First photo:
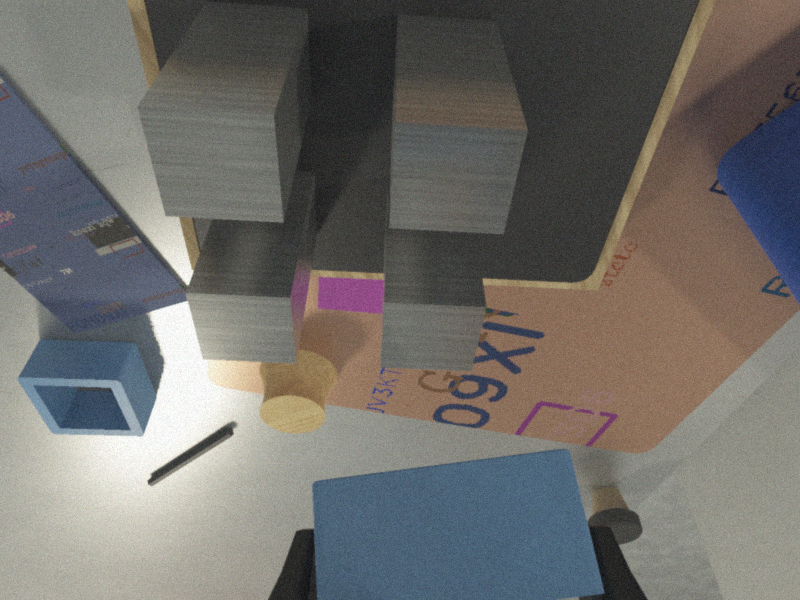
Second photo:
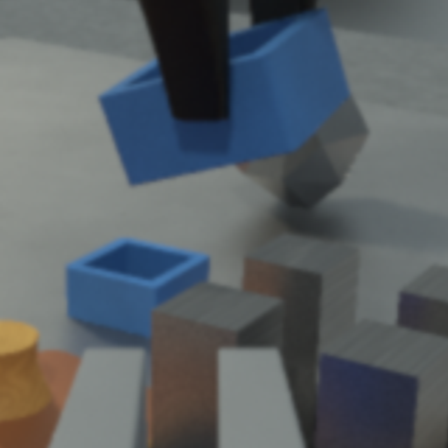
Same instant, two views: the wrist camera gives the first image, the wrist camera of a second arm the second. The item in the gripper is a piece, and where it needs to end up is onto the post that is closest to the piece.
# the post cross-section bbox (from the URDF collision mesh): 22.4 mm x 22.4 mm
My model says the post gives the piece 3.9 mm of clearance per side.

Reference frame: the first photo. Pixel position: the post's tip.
[430, 338]
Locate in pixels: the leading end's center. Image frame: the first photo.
[440, 487]
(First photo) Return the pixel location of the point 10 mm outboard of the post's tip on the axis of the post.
[431, 373]
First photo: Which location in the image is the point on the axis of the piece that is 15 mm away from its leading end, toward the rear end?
[453, 578]
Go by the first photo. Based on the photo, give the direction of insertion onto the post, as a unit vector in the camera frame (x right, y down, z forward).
[0.00, -0.70, 0.71]
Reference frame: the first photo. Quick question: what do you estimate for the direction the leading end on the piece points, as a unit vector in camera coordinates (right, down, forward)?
[-0.11, -0.88, 0.45]
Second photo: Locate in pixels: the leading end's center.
[242, 139]
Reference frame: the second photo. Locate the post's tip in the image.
[218, 304]
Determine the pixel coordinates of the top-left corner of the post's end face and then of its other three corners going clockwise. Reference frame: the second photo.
[151, 310], [202, 280], [284, 299], [236, 331]
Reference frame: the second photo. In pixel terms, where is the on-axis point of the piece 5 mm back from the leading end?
[235, 117]
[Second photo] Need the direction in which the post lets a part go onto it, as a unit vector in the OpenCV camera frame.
[-0.02, 0.92, 0.39]
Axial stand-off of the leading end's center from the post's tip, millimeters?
39.8 mm
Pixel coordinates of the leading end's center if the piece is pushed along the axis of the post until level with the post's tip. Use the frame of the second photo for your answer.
[237, 309]
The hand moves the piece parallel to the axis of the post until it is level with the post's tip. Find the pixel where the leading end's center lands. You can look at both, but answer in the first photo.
[432, 324]
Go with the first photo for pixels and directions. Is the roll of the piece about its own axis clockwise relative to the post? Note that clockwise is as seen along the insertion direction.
no
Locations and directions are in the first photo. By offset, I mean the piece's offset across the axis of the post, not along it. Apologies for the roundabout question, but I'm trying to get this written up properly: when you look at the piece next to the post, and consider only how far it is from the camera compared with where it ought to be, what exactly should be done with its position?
Move it farther from the camera
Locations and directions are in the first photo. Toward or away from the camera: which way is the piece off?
Toward the camera
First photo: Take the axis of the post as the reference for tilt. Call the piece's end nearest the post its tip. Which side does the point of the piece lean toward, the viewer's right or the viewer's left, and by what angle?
The viewer's left, 6°
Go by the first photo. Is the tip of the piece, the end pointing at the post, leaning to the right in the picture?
No
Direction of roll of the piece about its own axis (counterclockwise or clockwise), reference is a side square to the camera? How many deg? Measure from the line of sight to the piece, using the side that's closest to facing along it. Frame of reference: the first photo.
clockwise, 1°
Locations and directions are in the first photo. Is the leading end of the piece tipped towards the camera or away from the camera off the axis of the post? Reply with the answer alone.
towards
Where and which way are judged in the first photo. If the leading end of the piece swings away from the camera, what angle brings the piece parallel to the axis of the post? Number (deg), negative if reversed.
+19
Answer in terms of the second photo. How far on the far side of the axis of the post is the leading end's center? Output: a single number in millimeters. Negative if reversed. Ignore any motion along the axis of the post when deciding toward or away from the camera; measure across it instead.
-2.5
